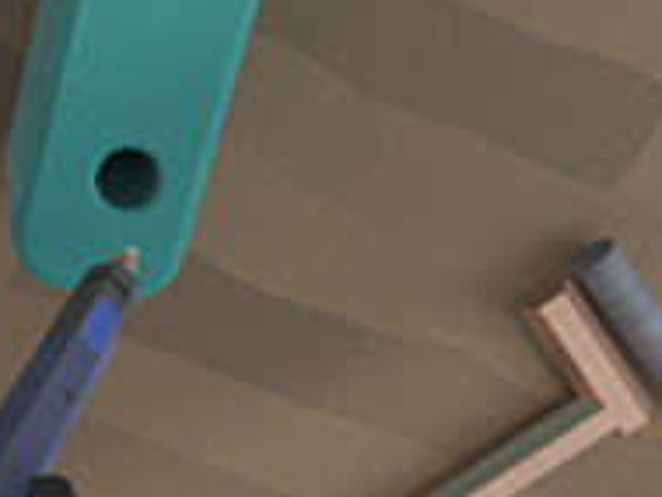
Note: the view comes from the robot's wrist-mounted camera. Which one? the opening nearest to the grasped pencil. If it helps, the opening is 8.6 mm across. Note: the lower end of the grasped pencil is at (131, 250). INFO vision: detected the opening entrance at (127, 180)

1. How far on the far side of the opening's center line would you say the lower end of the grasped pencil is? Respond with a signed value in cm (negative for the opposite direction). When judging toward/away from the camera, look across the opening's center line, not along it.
0.85

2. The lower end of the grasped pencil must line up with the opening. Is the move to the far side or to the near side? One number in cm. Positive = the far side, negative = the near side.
-0.85

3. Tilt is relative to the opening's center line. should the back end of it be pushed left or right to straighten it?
right

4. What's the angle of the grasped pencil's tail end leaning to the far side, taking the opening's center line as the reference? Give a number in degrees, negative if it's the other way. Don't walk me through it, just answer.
-7

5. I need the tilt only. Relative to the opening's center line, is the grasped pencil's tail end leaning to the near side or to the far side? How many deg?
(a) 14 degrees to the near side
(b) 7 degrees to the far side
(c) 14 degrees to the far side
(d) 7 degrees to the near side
d

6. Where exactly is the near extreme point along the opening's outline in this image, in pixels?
(118, 150)

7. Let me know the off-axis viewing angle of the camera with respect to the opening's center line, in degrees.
17 degrees

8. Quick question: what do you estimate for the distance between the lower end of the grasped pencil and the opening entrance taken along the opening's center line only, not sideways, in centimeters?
0.29 cm

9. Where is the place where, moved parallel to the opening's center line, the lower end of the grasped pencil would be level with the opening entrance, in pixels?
(129, 243)
